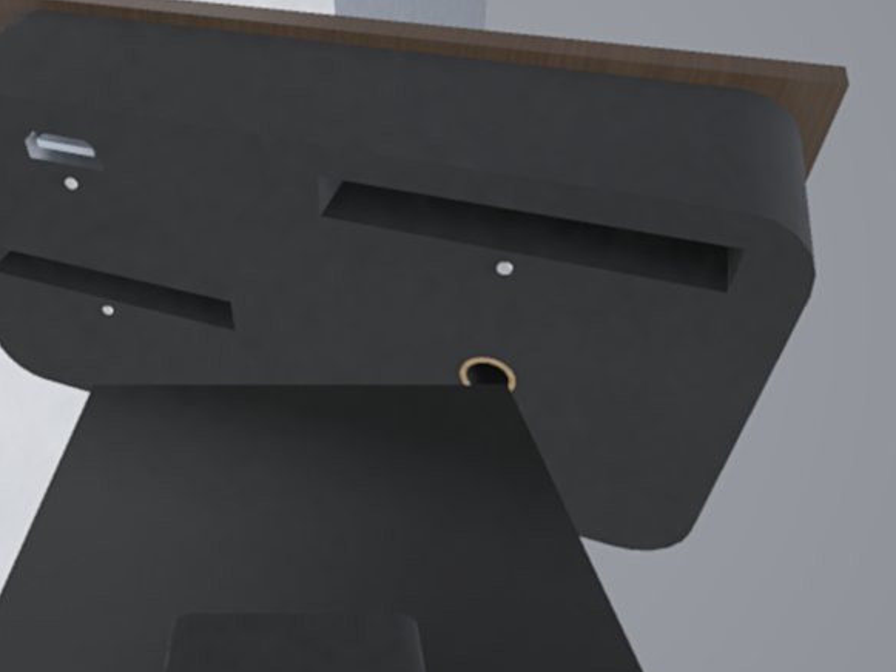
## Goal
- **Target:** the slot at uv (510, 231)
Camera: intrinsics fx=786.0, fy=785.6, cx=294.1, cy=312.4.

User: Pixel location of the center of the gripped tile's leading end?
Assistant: [300, 403]

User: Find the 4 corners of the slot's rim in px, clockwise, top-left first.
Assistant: [318, 175], [745, 249], [727, 293], [319, 216]

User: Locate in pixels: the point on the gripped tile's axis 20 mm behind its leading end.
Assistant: [301, 499]

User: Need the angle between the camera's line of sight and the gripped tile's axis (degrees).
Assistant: 32

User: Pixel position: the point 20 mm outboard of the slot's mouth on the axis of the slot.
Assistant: [478, 325]

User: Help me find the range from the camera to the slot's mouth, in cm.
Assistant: 11.2 cm

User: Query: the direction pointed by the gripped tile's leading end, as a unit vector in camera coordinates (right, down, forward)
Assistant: [0.00, -0.43, 0.90]

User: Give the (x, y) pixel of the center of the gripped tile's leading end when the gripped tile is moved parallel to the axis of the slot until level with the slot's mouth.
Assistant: [363, 282]

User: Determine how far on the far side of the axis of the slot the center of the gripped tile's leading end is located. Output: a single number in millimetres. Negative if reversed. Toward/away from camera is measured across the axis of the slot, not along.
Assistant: 20

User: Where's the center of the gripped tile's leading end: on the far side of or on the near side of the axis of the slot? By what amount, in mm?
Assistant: 20 mm to the far side

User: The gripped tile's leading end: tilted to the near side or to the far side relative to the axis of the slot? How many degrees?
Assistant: 23° to the far side

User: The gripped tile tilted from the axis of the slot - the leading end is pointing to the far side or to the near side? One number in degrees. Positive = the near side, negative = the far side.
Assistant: -23

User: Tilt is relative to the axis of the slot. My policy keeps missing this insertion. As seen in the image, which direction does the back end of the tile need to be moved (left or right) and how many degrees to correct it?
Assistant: Left, 17 degrees

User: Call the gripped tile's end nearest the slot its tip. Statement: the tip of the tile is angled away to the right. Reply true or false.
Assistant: false

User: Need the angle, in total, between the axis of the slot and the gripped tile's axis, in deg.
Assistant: 28
